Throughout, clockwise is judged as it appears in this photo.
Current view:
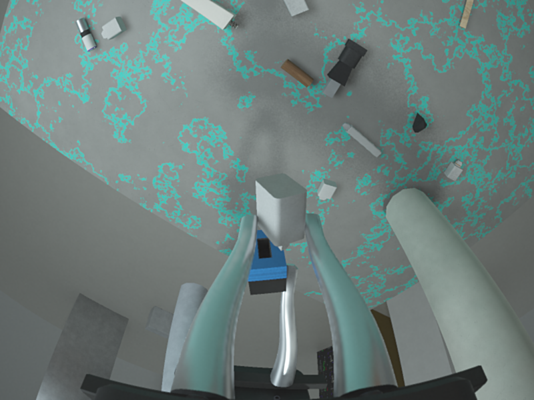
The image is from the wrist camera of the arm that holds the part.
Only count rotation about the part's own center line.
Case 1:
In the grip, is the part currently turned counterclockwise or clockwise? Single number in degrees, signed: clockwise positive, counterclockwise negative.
-27

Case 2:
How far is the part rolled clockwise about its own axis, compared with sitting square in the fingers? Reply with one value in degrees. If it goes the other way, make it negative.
-27
